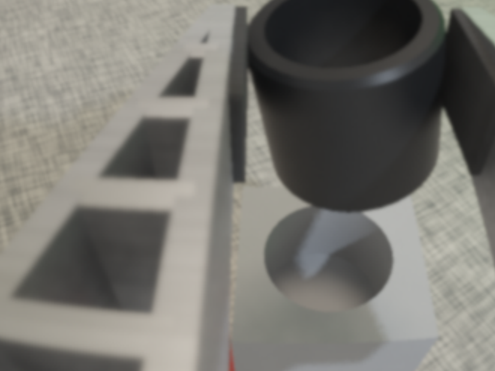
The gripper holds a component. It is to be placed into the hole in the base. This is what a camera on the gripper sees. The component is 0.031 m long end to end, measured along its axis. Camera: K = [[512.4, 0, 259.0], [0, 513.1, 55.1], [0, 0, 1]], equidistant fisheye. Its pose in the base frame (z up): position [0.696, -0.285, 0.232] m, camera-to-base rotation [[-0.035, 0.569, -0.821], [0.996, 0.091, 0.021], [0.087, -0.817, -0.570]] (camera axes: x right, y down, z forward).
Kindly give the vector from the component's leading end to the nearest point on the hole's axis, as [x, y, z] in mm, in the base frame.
[-4.3, -0.5, 0.0]

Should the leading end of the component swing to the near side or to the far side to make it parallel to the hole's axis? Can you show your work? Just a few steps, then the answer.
If it were straight, the component would be seen about 46° from end-on
It's seen about 44° from end-on
Its back end leans 46 - 44 = 2° to the near side, so its leading end points to the far side
Final answer: near side

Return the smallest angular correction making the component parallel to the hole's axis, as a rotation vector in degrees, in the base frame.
[-11, -1, 0]

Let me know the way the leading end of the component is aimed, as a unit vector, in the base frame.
[-0.01, 0.27, -0.96]

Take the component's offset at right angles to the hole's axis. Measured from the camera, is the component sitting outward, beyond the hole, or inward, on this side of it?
Inward

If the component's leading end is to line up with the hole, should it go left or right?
left

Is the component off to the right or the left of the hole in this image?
The right

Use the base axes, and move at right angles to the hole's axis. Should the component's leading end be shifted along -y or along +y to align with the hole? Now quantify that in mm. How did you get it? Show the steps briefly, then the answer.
Move right ≈ -1.4 mm, along [0.21, 0.97, 0.09]
Move to the far side ≈ 4.1 mm, along [-0.98, 0.21, 0.02]
y: -1.4 × 0.97 + 4.1 × 0.21 = -0.5 mm
Final answer: -y, 0.5 mm

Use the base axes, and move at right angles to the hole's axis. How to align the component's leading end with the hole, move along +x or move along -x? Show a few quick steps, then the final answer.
Move right ≈ -1.4 mm, along [0.21, 0.97, 0.09]
Move to the far side ≈ 4.1 mm, along [-0.98, 0.21, 0.02]
x: -1.4 × 0.21 + 4.1 × -0.98 = -4.3 mm
Final answer: -x

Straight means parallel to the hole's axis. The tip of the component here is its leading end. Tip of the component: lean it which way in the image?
Left

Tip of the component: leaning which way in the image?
Right

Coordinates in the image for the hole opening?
(329, 254)

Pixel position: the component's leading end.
(355, 144)

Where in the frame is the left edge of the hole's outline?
(265, 242)

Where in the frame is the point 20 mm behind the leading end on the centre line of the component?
(348, 68)

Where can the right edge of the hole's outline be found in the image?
(393, 264)

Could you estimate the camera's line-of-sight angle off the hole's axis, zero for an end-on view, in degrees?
34 degrees

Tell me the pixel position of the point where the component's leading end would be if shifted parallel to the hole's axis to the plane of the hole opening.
(332, 267)

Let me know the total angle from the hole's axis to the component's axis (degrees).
11 degrees
